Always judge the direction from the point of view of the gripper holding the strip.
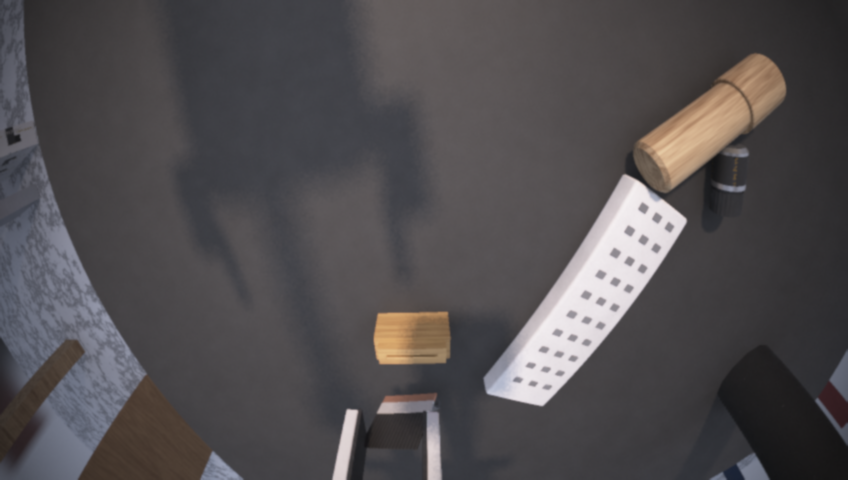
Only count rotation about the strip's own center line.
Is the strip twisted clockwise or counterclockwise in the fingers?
counterclockwise
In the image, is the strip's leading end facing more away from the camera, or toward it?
away
